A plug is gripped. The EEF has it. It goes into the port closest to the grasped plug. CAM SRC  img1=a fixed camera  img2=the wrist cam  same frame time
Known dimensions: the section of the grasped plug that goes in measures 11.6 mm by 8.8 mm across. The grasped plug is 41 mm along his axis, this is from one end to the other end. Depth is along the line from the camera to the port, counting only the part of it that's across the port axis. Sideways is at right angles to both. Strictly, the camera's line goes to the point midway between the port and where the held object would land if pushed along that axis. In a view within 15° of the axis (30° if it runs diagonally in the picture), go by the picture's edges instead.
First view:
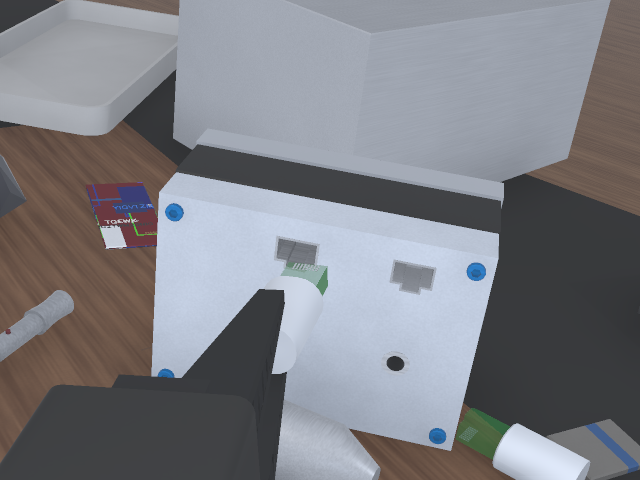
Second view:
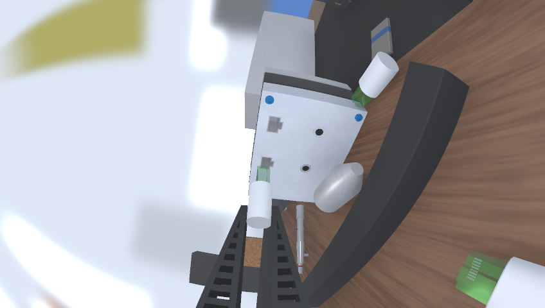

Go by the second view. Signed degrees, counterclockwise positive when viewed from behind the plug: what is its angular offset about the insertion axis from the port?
+9
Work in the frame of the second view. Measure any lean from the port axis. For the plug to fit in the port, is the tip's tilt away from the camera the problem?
No
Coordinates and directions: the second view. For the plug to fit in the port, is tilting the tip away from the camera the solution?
Yes
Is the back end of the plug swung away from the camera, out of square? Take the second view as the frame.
Yes
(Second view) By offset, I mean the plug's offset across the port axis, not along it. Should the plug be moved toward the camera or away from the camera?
away from the camera
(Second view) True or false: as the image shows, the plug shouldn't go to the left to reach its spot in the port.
True
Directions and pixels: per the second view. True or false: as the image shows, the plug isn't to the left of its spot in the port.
False
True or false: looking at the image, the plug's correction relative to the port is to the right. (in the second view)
True
